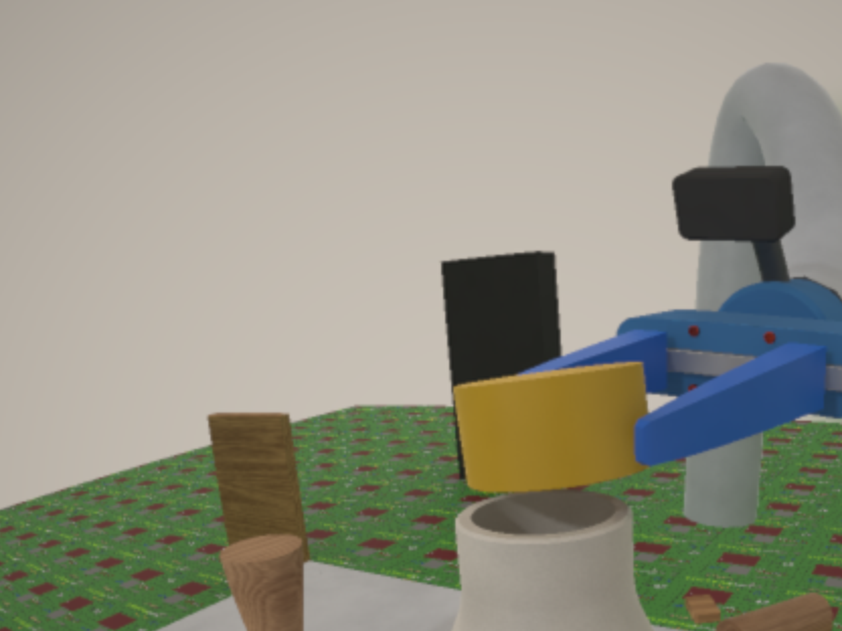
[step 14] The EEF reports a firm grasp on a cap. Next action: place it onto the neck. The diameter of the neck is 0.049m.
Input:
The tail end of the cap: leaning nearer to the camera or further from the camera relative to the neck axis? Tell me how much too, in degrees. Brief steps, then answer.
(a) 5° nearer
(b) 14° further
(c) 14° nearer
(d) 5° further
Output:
If it were straight, the cap would be seen about 76° from end-on
It's seen about 81° from end-on
Its tail end leans 81 - 76 = 5° further from the camera, so its bottom points nearer to the camera
Answer: d
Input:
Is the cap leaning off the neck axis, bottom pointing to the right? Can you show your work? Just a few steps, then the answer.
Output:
Bottom at (560, 472)
20 mm back along its center line: (551, 401)
If it were straight, that would be at (556, 401)
The difference has a component of 5.1 px to the left
At about 3.62 px/mm, that's 5.1 / 3.62 = 1.4 mm
Its tail end leans asin(1.4 / 20) = 4° that way, so its bottom points to the right
Answer: yes
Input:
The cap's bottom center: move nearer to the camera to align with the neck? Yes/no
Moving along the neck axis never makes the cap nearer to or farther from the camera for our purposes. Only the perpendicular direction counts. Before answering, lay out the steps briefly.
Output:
Bottom at (560, 472), neck at (543, 511)
Gap along the axis ≈ 9.2 mm
Pushed straight on, it lands at (562, 503)
Its miss has a component of 7.3 px further from the camera
Scale that way ≈ 1.0 px/mm
Offset = 7.3 / 1.0 = 7.3 mm
Answer: yes
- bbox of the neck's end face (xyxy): [458, 489, 628, 539]
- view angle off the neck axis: 73°
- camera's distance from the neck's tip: 21.2 cm
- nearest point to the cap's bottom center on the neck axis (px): (541, 479)
